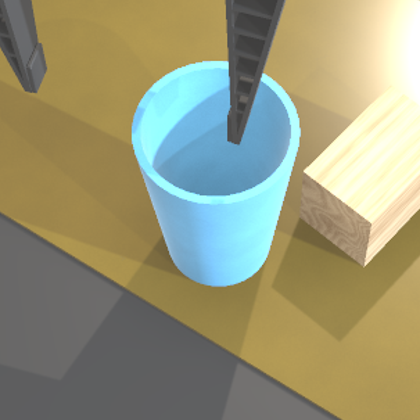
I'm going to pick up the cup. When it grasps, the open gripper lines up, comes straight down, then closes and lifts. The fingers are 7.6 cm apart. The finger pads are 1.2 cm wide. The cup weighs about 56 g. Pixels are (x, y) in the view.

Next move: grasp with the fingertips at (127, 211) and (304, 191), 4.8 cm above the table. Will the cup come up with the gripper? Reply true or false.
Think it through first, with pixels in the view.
Way in: clear.
The fingers overlap it by 4.7 cm from their tips.
Width at the pads: 6.2 cm
Once gripped, the pads press on it head-on.
Weight: about 56 g
Center of mass: (217, 190), 0.6 cm horizontally from the middle of where it's gripped
The pads can hold that.
Answer: true
